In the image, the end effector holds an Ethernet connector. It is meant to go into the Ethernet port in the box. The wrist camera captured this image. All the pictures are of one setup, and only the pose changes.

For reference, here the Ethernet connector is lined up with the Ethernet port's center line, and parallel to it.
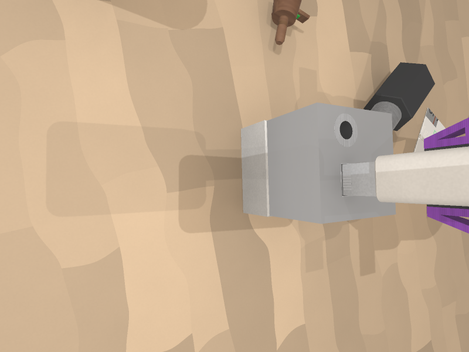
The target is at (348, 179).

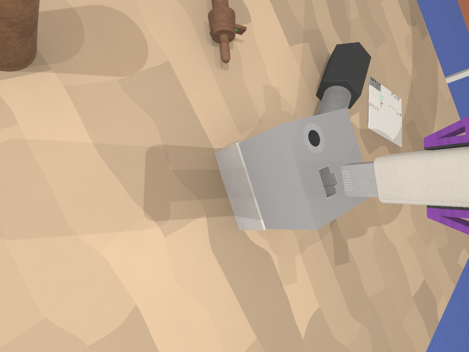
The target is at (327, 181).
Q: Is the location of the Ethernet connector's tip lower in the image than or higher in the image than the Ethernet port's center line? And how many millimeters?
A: lower, 0.4 mm

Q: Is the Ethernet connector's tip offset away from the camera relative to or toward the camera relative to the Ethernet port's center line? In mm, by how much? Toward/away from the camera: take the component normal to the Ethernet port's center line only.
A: toward, 1.7 mm

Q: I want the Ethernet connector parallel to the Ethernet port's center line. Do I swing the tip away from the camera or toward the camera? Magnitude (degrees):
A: toward, 5°
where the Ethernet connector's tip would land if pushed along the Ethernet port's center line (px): (325, 183)

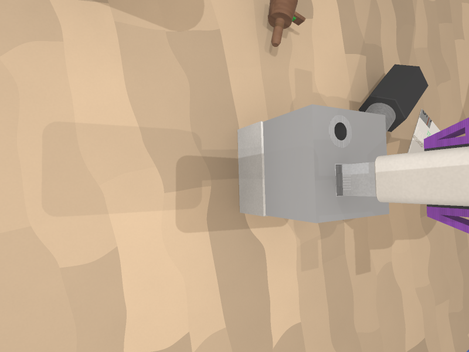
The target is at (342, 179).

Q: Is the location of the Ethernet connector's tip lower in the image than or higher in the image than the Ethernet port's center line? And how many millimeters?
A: lower, 0.1 mm

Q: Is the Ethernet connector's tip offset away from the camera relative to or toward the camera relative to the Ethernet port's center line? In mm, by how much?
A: toward, 0.1 mm

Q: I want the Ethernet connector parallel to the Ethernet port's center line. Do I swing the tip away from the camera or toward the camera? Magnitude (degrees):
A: 0°
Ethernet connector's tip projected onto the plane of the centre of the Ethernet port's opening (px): (342, 180)

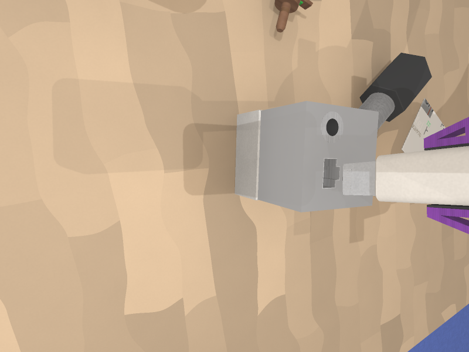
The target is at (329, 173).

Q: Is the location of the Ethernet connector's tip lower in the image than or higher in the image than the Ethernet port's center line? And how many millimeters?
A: lower, 1.8 mm

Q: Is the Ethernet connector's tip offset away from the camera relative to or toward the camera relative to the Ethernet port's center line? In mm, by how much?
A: toward, 1.5 mm

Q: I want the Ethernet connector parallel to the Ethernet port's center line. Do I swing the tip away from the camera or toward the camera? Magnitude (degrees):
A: toward, 1°
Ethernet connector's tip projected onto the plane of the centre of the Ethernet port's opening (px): (326, 177)

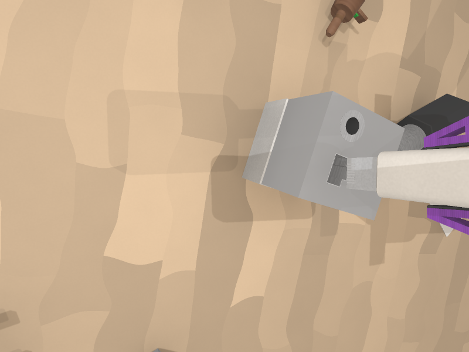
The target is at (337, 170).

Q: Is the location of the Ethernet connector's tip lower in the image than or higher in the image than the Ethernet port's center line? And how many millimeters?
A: 0.0 mm

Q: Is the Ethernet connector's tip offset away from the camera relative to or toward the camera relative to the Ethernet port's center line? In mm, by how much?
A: away, 0.1 mm

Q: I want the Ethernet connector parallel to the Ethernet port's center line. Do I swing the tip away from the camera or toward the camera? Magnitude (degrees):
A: away, 1°
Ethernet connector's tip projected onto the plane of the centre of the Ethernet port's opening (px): (338, 170)

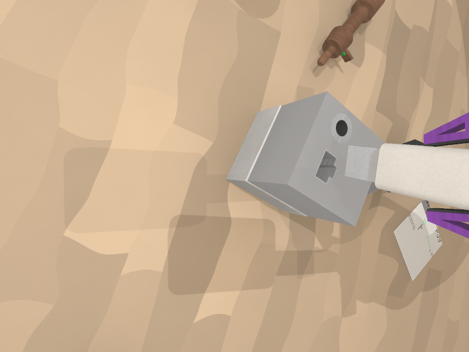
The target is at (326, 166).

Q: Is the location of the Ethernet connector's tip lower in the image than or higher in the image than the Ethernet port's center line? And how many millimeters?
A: higher, 2.4 mm

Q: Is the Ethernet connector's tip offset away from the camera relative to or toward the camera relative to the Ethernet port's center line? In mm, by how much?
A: away, 1.0 mm

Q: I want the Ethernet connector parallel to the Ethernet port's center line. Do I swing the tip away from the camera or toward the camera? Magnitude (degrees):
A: toward, 3°
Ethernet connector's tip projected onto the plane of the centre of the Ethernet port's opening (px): (327, 161)

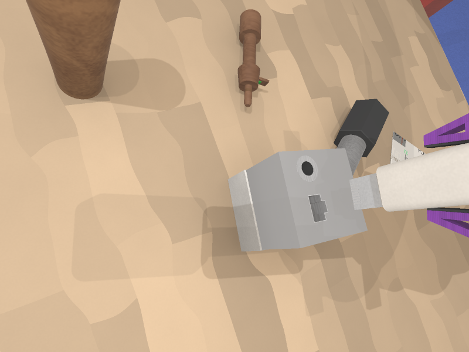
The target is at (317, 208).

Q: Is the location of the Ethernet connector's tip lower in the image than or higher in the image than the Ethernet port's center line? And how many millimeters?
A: higher, 1.8 mm

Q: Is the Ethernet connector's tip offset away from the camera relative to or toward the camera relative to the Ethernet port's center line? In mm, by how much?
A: toward, 0.9 mm

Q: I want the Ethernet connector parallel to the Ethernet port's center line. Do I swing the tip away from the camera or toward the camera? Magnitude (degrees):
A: toward, 7°
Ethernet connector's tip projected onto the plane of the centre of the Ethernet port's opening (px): (314, 204)

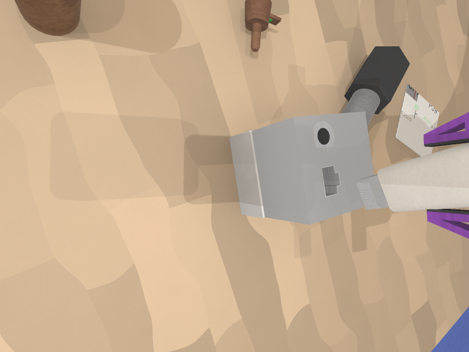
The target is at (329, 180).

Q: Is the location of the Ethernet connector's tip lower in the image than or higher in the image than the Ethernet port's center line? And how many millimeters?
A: lower, 4.9 mm

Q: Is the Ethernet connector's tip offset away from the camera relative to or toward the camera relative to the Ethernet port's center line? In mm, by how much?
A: away, 5.3 mm

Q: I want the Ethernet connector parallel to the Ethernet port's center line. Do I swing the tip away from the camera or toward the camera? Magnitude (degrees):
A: toward, 17°
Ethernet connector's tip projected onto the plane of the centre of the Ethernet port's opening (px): (338, 192)
